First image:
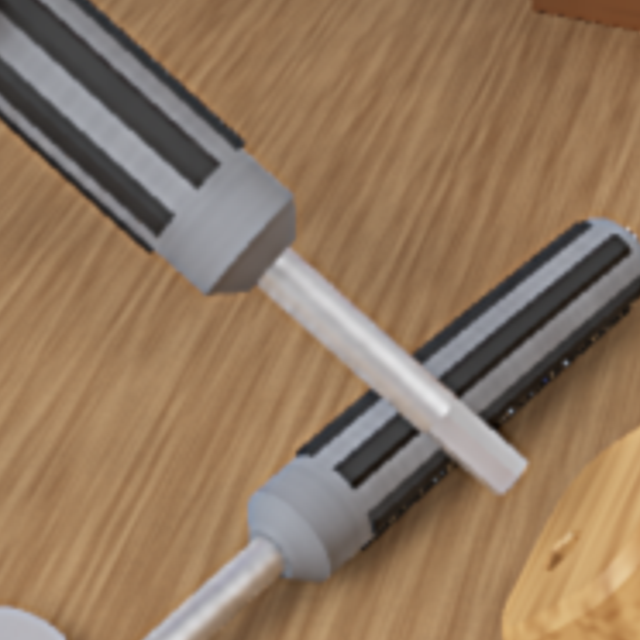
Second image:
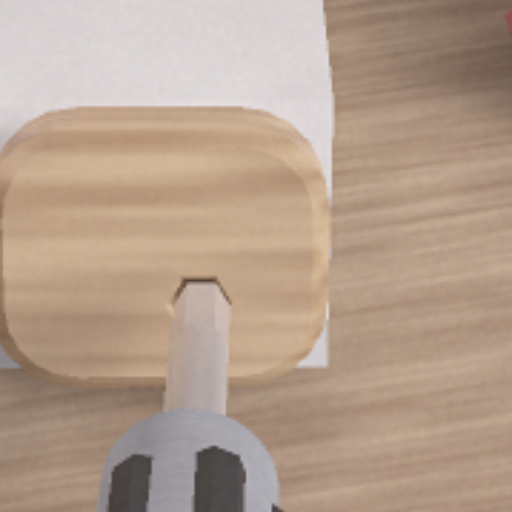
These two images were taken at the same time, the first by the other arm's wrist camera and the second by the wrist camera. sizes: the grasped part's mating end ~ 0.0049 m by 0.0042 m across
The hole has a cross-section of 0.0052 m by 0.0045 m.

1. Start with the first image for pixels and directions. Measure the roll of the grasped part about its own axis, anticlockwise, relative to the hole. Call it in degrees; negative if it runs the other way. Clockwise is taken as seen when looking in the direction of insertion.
0

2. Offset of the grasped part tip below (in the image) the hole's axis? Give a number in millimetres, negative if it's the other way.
-2.0

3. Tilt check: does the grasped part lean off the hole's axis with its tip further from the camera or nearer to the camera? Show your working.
If it were straight, the grasped part would be seen about 76° from end-on
It's seen about 80° from end-on
Its rear end leans 80 - 76 = 4° further from the camera, so its tip points nearer to the camera
Final answer: nearer

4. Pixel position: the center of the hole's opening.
[561, 550]

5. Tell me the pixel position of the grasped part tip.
[513, 480]

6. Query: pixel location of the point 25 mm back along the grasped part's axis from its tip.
[327, 314]

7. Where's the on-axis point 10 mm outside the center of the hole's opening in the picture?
[491, 487]

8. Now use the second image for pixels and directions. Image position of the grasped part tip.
[201, 305]

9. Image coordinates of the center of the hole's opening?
[198, 303]

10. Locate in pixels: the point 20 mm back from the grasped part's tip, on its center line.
[195, 402]

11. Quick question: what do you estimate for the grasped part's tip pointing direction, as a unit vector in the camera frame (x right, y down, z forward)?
[0.04, -0.43, 0.90]

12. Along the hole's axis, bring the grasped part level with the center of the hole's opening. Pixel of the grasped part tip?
[200, 270]

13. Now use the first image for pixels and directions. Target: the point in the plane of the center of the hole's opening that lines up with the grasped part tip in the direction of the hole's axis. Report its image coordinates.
[579, 540]
